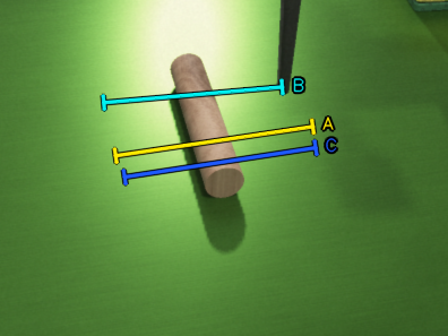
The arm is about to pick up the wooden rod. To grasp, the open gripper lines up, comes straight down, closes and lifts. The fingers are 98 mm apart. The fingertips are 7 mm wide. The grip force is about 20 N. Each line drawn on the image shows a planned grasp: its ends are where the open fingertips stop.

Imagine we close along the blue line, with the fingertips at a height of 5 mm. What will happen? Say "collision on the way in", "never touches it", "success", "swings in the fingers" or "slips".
success
